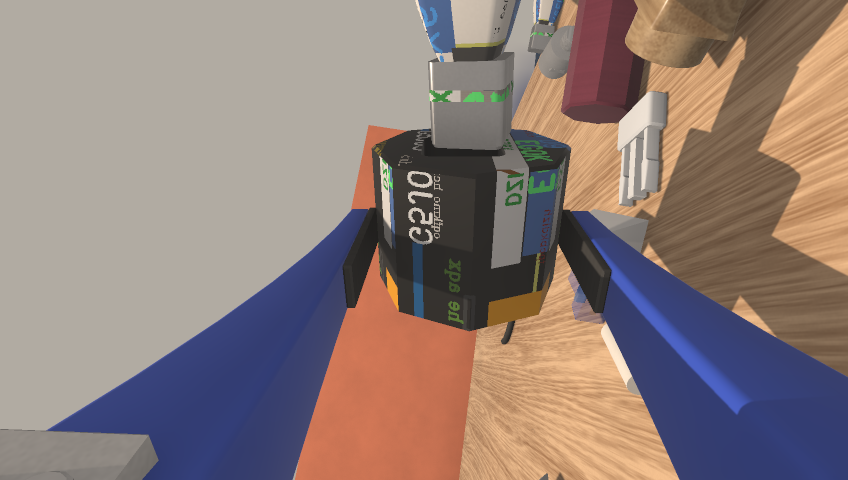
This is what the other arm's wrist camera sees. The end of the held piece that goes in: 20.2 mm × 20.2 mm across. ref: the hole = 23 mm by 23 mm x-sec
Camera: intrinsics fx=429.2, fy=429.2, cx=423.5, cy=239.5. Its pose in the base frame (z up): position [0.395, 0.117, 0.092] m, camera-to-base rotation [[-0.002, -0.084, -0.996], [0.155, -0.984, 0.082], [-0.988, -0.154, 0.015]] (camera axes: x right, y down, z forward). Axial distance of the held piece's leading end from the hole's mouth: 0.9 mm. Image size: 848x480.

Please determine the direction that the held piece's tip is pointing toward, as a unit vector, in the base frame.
[-0.55, -0.82, -0.19]
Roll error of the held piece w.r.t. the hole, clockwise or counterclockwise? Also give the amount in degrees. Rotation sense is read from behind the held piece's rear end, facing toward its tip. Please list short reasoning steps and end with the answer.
Across its tip, its midline runs from [441, 138] to [505, 140]
Matched to the hole, that would run from [440, 140] to [505, 138]
So it's rolled about 15° clockwise
Answer: 15° clockwise
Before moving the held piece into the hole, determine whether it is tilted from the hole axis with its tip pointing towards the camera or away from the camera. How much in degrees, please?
3° away
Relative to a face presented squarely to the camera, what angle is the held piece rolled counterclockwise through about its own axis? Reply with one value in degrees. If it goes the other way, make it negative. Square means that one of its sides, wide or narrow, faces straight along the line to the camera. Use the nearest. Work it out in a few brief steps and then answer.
Across its tip, its midline runs from [441, 138] to [505, 140]
Square to the camera, that would run from [440, 140] to [505, 138]
So it's rolled about 13° clockwise
Answer: -13
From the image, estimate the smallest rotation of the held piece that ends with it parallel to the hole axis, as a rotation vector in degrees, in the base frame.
[-2, 1, 3]
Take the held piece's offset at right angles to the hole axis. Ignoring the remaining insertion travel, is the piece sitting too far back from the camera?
Yes.
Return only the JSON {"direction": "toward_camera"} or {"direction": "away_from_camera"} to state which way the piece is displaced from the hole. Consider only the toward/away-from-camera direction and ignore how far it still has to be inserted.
{"direction": "away_from_camera"}
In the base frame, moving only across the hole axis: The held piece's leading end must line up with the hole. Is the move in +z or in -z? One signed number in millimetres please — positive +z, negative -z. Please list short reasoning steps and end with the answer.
Move right ≈ -3.1 mm, along [0.09, 0.11, -0.99]
Move away from the camera ≈ -4.5 mm, along [-0.85, 0.52, -0.02]
z: -3.1 × -0.99 + -4.5 × -0.02 = 3.2 mm
Answer: +3.2
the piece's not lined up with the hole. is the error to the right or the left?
to the right
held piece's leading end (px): [472, 139]
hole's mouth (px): [462, 146]
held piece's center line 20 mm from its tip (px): [472, 67]
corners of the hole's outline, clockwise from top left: [424, 137], [498, 137], [507, 156], [419, 156]
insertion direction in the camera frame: [0.01, 0.90, 0.44]
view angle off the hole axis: 76°
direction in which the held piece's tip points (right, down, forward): [0.06, 0.88, 0.48]
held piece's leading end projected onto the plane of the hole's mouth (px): [472, 142]
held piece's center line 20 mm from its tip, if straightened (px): [475, 66]
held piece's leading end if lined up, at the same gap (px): [462, 142]
